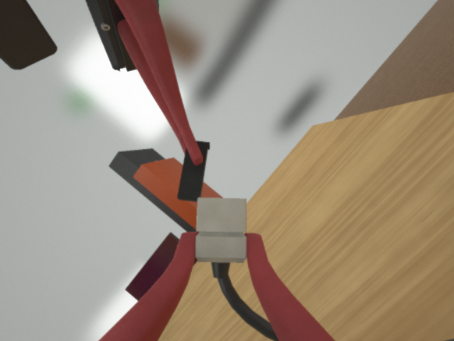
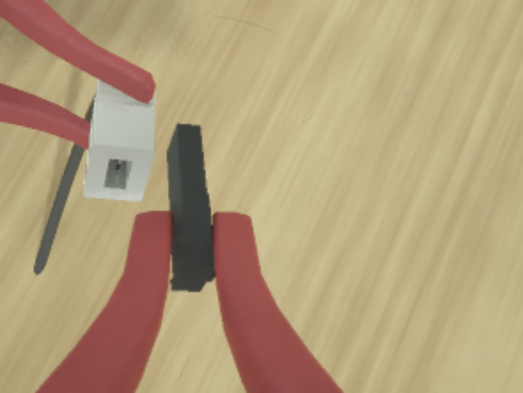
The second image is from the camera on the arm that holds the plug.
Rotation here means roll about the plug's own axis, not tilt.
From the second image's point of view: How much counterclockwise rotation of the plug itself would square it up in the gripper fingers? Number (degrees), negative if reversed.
13

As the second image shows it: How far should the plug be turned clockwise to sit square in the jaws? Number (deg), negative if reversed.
-13

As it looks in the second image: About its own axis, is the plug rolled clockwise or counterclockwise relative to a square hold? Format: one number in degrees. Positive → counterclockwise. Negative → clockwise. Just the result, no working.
-13

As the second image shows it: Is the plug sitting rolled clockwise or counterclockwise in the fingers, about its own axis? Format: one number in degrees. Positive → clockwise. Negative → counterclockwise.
13
